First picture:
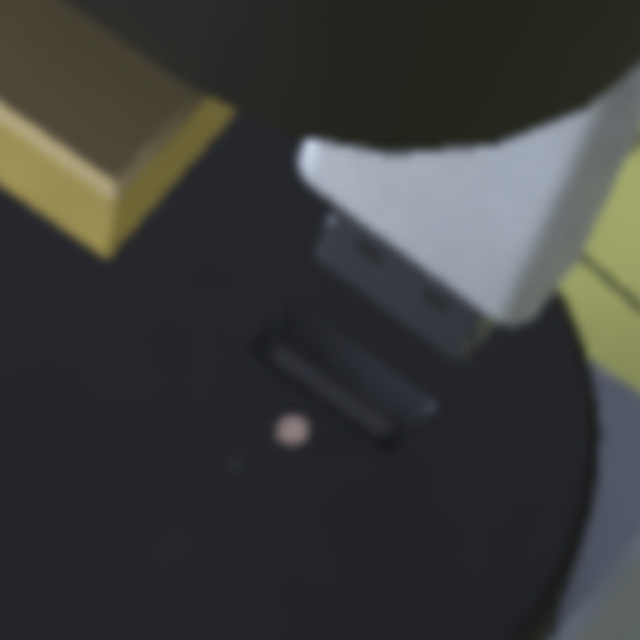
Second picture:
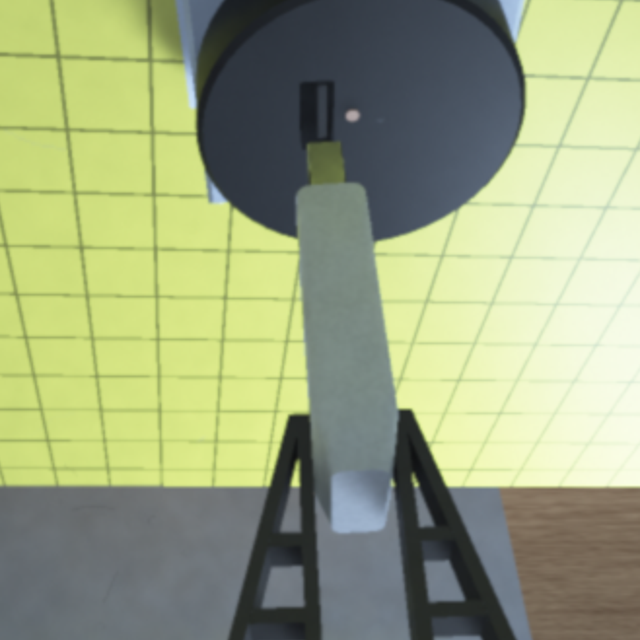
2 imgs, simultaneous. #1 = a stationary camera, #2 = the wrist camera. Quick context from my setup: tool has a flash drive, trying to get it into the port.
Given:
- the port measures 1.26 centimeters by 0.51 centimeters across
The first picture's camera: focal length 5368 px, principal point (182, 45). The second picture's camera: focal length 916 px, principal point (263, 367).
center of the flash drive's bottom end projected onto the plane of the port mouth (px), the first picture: (380, 402)
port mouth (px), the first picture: (339, 376)
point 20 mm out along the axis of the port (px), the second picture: (327, 210)
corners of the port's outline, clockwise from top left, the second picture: (299, 82), (334, 79), (333, 148), (300, 150)
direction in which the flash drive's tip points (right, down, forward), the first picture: [-0.13, 0.46, 0.88]

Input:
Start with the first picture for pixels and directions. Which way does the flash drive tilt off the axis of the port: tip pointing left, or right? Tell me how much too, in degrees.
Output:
4° left
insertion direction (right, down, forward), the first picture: [-0.07, 0.49, 0.87]
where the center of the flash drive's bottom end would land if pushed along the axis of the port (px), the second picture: (315, 98)
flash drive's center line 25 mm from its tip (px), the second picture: (338, 310)

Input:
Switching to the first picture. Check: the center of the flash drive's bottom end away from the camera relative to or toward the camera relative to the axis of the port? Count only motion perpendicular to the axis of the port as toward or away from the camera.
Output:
toward

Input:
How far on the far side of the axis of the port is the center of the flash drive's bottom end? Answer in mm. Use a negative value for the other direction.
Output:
-1.2
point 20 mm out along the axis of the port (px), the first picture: (368, 241)
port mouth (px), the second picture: (316, 116)
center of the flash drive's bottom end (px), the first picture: (407, 288)
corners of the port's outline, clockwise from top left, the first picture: (287, 297), (435, 403), (391, 456), (242, 349)
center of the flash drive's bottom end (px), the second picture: (324, 177)
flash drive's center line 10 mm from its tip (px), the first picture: (434, 222)
